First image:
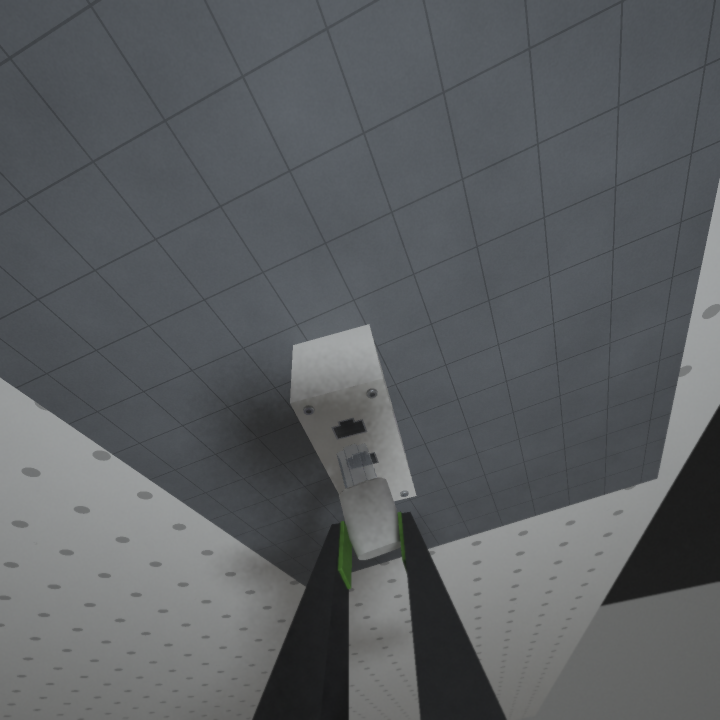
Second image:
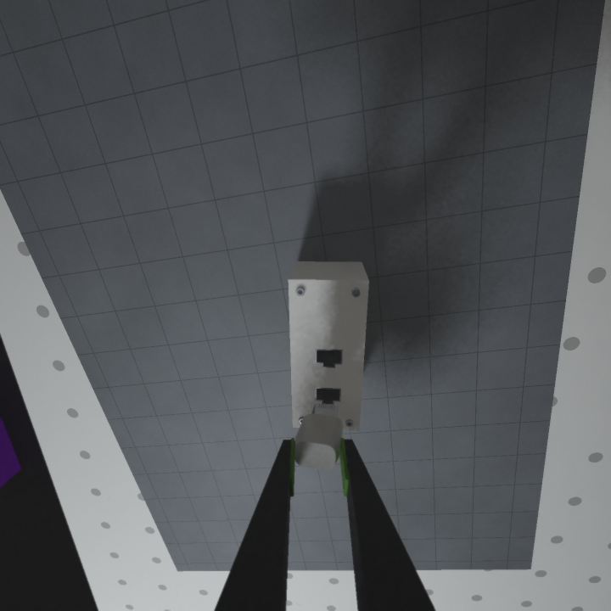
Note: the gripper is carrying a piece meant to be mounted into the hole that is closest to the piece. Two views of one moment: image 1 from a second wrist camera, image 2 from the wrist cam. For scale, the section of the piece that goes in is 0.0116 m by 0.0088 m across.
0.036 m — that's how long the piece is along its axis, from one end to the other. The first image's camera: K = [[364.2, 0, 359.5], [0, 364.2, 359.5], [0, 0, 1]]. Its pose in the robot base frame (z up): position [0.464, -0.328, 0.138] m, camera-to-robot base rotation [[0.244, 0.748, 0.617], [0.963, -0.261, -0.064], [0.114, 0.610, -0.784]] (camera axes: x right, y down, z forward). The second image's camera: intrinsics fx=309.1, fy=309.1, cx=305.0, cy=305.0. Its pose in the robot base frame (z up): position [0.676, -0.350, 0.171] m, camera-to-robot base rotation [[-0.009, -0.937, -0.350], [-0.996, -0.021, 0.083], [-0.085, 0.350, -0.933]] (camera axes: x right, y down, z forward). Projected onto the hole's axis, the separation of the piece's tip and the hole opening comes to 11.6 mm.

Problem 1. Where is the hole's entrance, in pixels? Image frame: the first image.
x=349, y=429
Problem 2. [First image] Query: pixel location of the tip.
x=352, y=451
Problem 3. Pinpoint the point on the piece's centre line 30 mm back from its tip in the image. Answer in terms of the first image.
x=375, y=531
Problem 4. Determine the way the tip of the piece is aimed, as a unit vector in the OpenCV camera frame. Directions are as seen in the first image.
[-0.27, -0.73, 0.63]
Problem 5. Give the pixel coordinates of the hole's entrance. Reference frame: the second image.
x=328, y=394
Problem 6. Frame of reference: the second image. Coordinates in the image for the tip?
x=326, y=410
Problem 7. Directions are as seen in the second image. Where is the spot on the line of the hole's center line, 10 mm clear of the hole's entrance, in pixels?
x=327, y=407
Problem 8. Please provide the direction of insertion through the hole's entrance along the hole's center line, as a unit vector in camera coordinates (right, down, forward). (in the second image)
[0.08, -0.35, 0.93]
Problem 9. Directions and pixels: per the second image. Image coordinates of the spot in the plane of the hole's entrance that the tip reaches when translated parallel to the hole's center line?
x=327, y=395
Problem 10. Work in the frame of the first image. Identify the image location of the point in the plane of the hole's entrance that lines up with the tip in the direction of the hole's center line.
x=349, y=428
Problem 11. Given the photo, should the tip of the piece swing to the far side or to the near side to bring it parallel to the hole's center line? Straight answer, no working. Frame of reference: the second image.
Near side
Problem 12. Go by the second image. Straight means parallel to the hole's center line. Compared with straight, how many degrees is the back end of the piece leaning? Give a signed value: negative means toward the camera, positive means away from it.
-13°
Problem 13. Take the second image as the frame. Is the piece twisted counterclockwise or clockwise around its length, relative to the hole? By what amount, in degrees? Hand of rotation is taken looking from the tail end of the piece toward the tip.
0 degrees
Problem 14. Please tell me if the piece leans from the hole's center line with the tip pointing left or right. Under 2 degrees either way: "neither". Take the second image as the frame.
Right
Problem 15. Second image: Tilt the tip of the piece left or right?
Left
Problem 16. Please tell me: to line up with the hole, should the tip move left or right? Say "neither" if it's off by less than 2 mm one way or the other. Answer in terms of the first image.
neither
